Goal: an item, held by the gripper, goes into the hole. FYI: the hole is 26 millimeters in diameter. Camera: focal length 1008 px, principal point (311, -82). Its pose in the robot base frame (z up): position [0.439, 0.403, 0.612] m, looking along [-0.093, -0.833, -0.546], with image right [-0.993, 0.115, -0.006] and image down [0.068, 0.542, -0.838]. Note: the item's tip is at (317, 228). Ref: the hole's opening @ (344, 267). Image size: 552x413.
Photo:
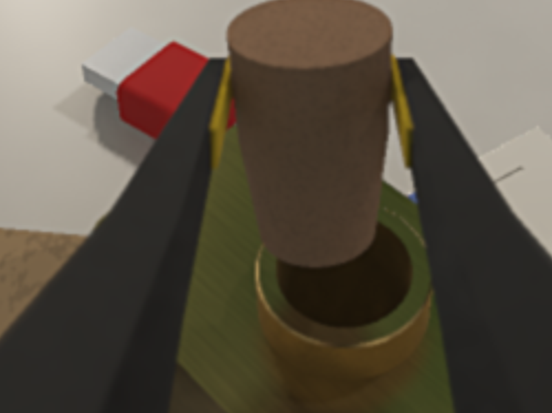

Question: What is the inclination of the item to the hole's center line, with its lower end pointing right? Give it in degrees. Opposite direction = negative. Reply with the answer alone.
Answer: 2
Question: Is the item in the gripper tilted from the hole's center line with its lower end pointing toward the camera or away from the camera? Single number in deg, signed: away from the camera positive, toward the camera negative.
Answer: -13
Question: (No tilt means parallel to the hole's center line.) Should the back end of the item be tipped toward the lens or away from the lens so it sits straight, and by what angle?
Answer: Toward the lens, 13°
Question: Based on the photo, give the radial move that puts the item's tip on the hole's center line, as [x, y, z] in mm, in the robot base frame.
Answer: [-5.5, -3.7, 0.0]
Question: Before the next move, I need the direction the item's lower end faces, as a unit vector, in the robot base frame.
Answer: [0.00, 0.23, -0.97]
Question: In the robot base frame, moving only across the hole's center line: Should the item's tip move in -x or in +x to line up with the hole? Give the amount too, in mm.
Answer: -x, 5.5 mm
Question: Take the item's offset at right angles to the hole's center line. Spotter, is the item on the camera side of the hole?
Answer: Yes
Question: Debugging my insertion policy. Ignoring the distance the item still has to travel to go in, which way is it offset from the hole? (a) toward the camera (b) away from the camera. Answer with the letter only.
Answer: a
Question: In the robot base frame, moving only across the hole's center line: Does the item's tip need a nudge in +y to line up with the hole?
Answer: No
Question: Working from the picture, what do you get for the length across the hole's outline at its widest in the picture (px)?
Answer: 137 px
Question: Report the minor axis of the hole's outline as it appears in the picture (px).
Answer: 114 px
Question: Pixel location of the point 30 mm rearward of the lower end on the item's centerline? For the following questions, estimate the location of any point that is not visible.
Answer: (311, 78)
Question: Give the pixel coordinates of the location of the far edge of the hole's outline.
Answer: (343, 213)
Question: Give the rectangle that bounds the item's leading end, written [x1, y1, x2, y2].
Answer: [260, 194, 375, 266]
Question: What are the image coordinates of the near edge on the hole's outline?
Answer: (344, 328)
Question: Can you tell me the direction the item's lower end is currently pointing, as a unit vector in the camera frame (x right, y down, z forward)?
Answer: [0.04, 0.94, 0.34]
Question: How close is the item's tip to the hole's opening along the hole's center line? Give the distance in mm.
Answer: 16.2 mm
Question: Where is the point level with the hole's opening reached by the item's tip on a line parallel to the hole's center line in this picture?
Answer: (317, 287)
